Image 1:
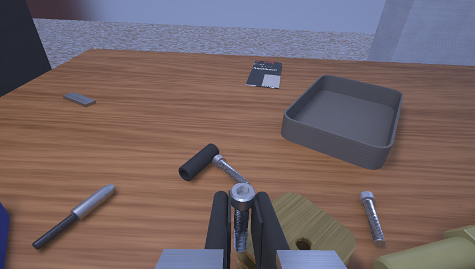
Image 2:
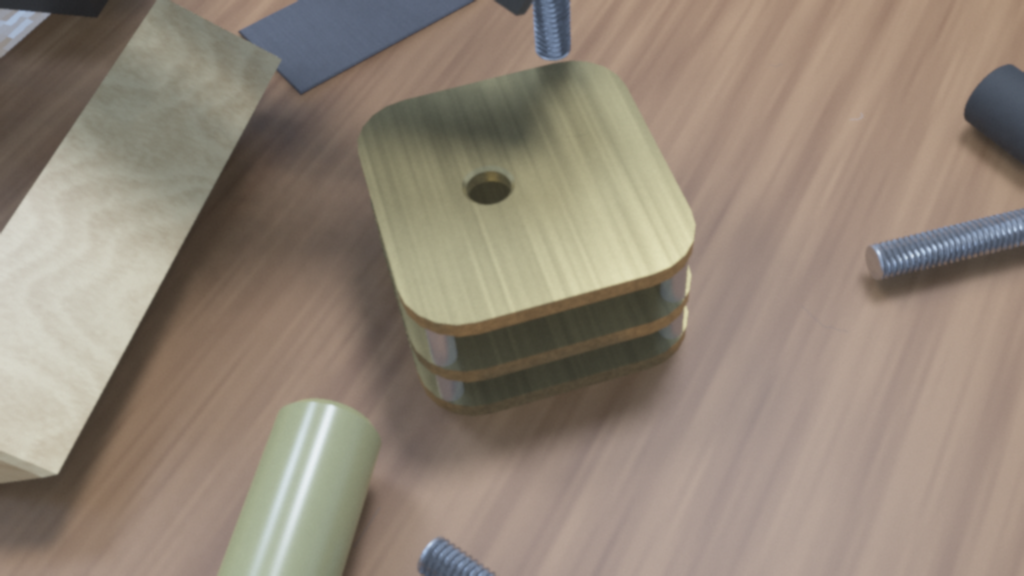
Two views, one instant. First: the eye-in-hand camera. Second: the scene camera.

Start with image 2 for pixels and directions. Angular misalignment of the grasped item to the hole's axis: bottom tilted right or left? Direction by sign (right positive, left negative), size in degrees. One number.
-1
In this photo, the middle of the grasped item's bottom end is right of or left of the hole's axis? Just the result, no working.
right
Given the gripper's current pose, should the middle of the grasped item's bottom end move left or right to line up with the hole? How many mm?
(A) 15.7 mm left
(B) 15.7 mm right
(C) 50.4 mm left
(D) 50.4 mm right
A
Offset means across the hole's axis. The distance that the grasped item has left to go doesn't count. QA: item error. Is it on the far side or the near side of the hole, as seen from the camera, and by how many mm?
Far side, 36.2 mm
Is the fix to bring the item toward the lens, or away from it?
Toward the lens, 36.2 mm.
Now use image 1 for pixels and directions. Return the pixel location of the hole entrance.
(303, 243)
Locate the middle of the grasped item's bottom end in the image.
(240, 246)
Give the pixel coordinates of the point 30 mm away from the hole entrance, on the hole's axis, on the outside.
(313, 211)
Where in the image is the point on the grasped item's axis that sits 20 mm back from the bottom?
(241, 225)
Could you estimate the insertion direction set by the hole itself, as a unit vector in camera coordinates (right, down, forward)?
[-0.03, 0.83, 0.56]
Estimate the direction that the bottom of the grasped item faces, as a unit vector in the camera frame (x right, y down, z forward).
[-0.02, 0.83, 0.55]
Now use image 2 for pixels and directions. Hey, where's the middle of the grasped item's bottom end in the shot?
(553, 49)
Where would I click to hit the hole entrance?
(488, 185)
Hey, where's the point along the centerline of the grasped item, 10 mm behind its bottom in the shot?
(551, 12)
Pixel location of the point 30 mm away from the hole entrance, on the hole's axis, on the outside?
(473, 70)
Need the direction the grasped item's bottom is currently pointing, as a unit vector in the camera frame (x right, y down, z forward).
[0.05, 0.62, 0.79]
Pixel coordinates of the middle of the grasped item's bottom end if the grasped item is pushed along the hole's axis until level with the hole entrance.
(553, 56)
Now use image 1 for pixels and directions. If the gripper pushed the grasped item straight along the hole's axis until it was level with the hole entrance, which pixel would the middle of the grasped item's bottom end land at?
(239, 248)
